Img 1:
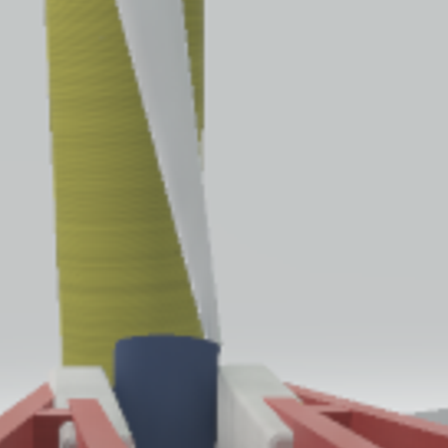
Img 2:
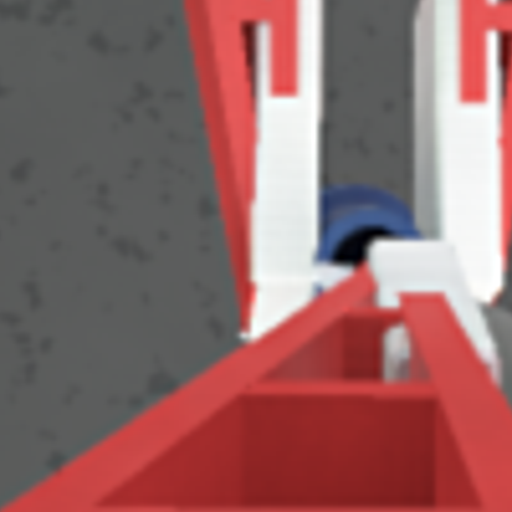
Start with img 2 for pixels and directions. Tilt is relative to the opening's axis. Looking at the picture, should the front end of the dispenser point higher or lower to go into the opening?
lower

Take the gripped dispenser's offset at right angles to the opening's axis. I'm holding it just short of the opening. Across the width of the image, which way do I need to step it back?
To the right.

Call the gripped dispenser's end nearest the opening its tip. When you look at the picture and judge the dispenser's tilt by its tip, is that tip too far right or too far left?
The tip is too far left.

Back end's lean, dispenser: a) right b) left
a
